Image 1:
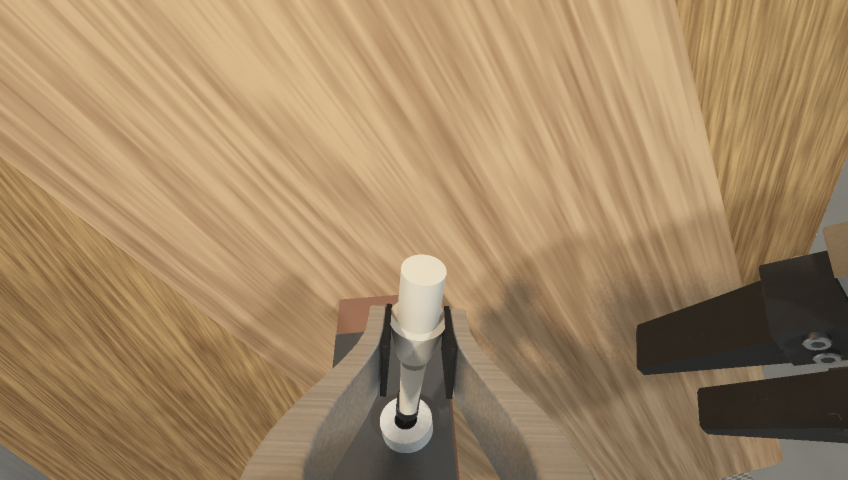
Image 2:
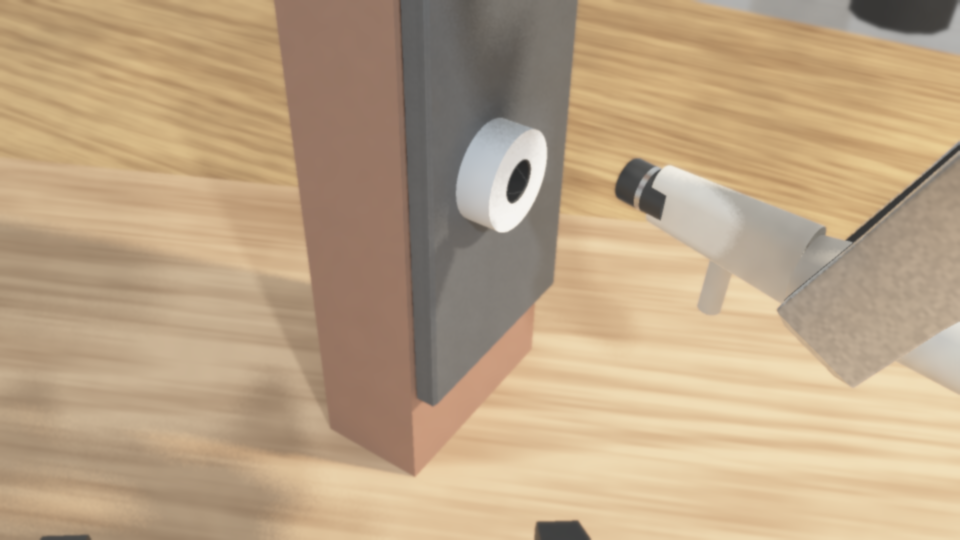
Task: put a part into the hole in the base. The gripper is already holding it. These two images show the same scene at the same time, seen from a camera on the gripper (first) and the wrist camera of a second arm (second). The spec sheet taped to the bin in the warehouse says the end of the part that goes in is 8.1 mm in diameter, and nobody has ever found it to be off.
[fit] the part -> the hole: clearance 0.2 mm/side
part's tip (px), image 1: (406,411)
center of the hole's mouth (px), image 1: (405,419)
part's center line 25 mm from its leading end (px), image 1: (412,368)
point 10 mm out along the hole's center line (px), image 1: (403,405)
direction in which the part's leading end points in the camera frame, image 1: [-0.09, 0.76, 0.64]
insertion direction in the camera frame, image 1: [0.07, 0.74, 0.66]
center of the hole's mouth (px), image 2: (518,181)
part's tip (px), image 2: (628,178)
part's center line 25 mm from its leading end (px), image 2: (755,242)
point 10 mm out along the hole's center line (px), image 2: (563,198)
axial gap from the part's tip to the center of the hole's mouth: 23.2 mm
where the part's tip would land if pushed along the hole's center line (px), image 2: (514,138)
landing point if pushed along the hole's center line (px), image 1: (412,444)
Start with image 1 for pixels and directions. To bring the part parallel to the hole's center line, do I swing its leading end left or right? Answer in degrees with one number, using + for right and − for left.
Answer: 9.2
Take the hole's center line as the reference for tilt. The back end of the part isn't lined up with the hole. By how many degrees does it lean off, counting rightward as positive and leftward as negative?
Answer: +9.2°
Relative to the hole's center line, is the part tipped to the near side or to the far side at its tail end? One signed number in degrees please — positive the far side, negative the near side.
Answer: 0.3
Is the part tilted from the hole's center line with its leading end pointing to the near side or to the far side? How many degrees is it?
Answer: 0.3 deg to the near side
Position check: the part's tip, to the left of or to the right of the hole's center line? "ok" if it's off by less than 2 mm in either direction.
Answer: ok
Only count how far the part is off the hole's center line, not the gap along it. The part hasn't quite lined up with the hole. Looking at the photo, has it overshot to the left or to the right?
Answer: It has overshot to the right.
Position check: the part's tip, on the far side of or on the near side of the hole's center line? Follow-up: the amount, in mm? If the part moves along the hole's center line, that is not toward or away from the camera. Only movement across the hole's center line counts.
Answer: 11.0 mm to the near side
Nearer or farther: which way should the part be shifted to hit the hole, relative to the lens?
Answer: Farther
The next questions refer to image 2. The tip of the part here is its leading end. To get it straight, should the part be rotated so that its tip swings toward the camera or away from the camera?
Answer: Toward the camera
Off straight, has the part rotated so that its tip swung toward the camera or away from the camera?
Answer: Away from the camera
